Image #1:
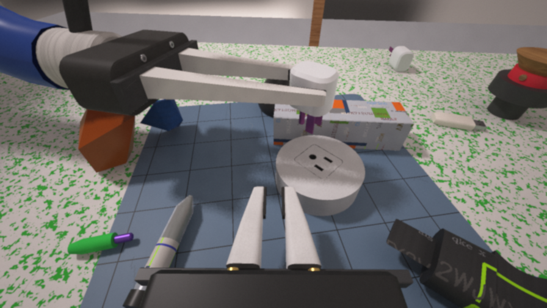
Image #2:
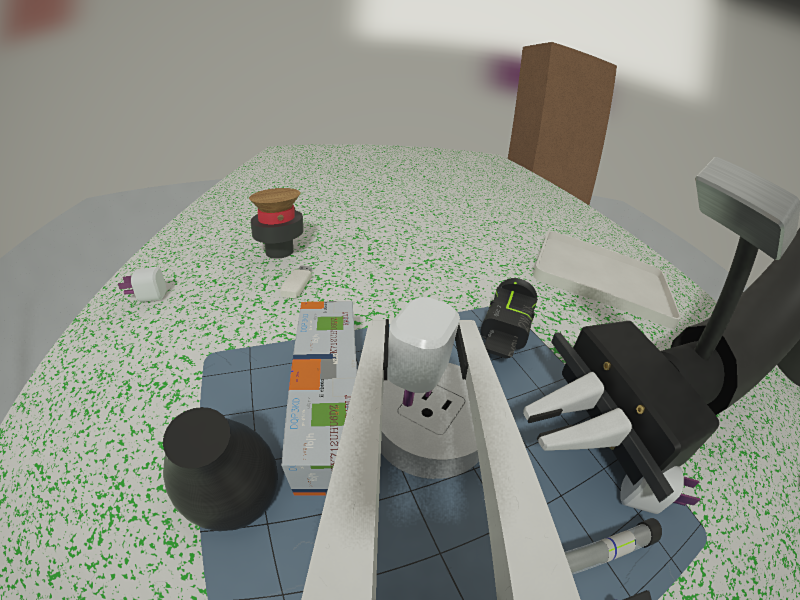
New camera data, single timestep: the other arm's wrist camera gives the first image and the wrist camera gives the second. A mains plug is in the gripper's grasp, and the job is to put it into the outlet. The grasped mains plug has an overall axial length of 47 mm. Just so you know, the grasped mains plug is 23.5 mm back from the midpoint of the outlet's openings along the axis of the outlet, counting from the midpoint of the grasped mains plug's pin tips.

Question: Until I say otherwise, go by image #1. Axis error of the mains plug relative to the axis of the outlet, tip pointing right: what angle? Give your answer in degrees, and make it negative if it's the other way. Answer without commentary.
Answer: 1
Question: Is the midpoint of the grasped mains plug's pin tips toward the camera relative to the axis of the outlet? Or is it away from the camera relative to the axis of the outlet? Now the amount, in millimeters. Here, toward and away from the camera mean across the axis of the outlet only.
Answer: 13.0 mm away
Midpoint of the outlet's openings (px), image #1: [318, 160]
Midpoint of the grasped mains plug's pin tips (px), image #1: [307, 125]
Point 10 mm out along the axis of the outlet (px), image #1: [320, 151]
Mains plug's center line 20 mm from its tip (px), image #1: [310, 104]
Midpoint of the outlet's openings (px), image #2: [432, 405]
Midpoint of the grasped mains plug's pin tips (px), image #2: [412, 395]
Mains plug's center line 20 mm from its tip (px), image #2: [418, 365]
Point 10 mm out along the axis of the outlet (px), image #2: [434, 394]
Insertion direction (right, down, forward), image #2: [-0.07, 0.83, 0.55]
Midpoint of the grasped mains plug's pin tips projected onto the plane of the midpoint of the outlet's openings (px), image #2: [408, 423]
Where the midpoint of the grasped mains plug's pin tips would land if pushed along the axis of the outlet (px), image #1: [304, 147]
